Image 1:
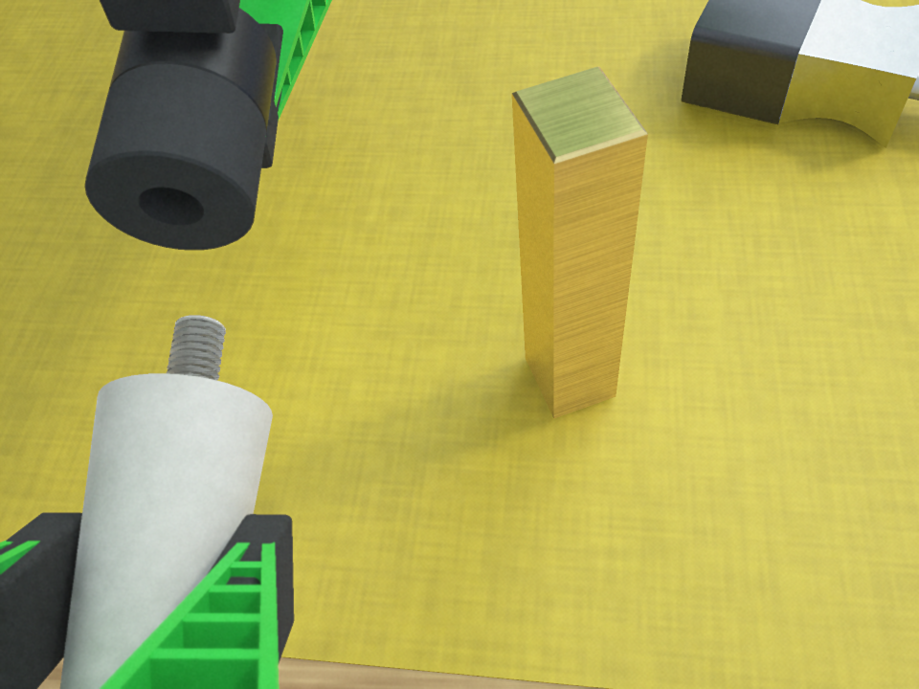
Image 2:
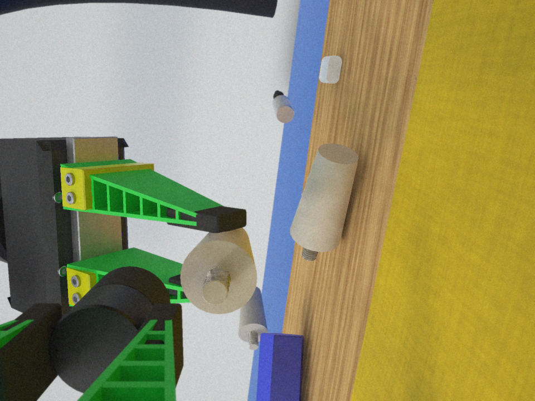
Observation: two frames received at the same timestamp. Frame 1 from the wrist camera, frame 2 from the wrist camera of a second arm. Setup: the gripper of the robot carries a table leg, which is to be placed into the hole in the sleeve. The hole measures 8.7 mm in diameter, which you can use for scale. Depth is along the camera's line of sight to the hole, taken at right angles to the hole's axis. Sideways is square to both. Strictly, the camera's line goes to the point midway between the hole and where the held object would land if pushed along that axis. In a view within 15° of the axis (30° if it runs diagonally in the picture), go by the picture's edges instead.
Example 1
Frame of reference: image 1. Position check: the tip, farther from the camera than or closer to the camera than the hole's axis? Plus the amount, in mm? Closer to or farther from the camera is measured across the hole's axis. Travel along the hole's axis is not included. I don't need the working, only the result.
Farther, 22.1 mm

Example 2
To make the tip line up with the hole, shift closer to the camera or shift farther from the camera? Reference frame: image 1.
Closer

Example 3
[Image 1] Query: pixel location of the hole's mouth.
(171, 206)

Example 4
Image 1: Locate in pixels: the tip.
(200, 326)

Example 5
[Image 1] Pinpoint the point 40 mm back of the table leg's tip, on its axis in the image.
(158, 584)

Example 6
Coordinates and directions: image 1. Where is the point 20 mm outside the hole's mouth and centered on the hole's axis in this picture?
(145, 336)

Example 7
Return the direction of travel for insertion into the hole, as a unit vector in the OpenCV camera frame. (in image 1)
[0.00, -0.89, 0.46]

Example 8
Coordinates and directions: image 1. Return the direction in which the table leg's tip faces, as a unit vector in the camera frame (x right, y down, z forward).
[0.00, -0.89, 0.46]

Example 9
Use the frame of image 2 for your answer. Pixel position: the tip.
(214, 292)

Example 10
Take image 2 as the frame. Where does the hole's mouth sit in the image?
(131, 303)

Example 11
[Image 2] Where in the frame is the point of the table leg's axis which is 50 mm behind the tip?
(226, 249)

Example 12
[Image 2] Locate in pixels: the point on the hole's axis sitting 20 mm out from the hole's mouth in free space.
(147, 280)

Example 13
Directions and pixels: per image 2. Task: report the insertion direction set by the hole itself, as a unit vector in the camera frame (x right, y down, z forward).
[0.01, 0.16, -0.99]

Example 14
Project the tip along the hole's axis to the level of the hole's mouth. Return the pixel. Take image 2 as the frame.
(212, 300)

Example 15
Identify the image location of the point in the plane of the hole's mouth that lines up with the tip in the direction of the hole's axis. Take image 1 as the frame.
(206, 293)
